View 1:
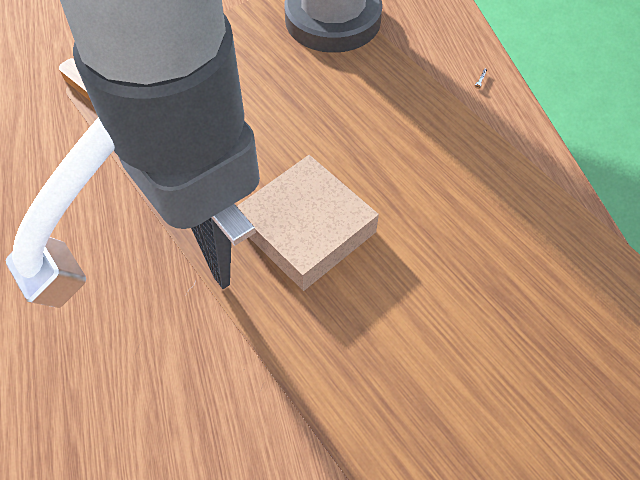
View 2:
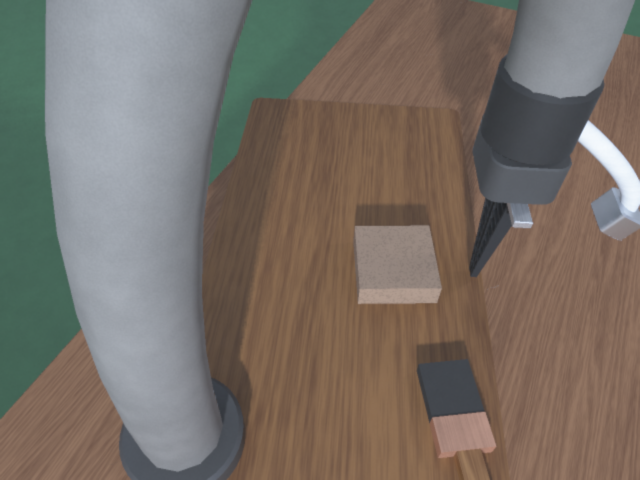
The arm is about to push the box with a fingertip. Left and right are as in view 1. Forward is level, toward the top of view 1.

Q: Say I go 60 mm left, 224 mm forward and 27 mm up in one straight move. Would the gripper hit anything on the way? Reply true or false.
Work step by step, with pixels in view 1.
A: Path of the gripper's tip: (221, 281) to (168, 32)
Height above the table: 5 mm to 32 mm
Nothing is in the way.
Answer: false
